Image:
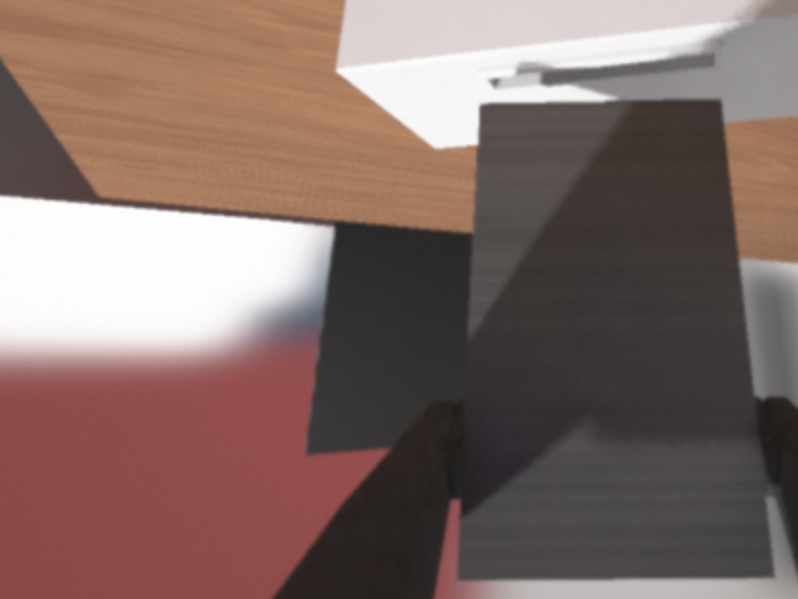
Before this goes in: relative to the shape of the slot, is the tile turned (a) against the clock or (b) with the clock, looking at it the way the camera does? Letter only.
b
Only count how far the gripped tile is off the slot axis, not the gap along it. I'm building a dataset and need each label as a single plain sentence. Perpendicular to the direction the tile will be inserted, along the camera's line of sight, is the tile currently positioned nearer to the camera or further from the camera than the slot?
It is positioned nearer to the camera.
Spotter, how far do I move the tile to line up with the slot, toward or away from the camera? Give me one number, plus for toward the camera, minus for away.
-5.6 mm
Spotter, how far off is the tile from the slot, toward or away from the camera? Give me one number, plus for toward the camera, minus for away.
+5.6 mm
